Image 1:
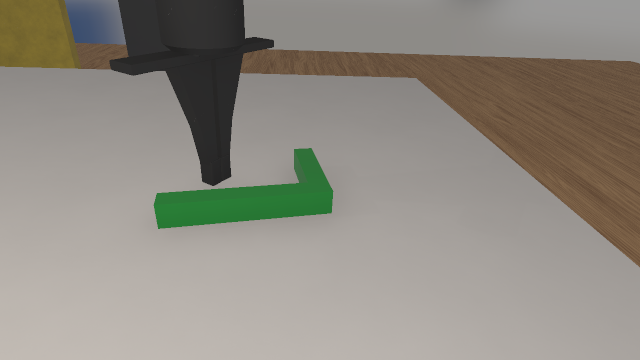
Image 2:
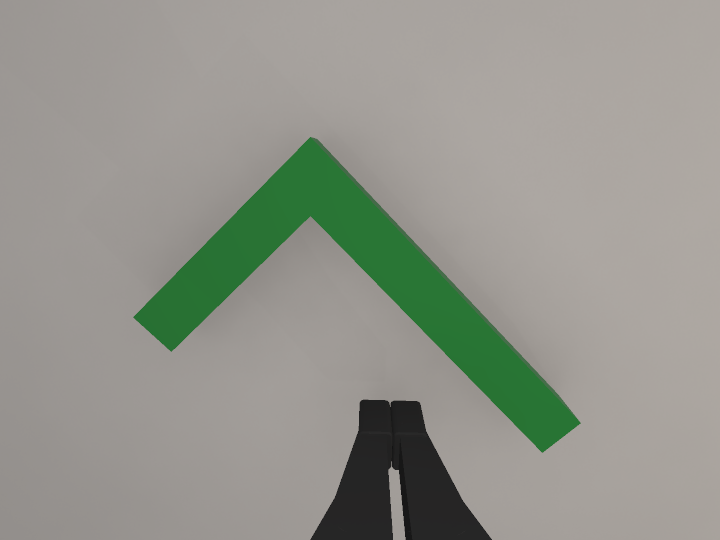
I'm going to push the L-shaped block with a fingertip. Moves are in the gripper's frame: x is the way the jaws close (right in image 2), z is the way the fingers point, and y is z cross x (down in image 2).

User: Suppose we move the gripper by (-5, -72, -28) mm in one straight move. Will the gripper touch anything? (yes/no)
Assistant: no

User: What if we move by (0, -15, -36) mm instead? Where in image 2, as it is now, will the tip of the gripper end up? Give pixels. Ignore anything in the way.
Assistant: (397, 436)

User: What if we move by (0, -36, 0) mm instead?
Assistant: (393, 320)
